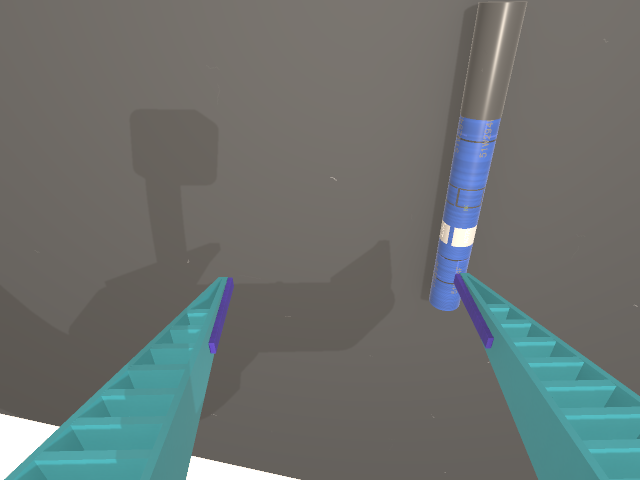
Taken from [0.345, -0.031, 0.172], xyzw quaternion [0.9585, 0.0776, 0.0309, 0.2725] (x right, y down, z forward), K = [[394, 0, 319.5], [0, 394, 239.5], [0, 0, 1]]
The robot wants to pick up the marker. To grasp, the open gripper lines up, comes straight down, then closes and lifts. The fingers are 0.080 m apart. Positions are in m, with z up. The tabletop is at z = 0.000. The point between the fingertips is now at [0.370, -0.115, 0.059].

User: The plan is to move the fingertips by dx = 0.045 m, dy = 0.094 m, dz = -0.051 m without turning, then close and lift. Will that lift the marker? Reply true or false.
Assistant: true
